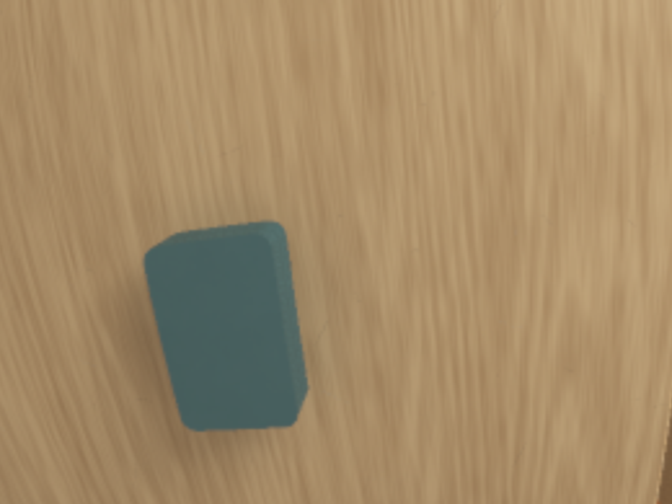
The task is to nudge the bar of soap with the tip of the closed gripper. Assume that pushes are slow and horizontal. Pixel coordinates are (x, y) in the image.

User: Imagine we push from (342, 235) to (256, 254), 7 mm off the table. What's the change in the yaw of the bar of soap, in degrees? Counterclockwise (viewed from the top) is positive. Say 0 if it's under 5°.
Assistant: 17

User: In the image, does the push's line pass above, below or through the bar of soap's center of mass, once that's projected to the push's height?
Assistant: Above it

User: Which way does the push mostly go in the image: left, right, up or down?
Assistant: left
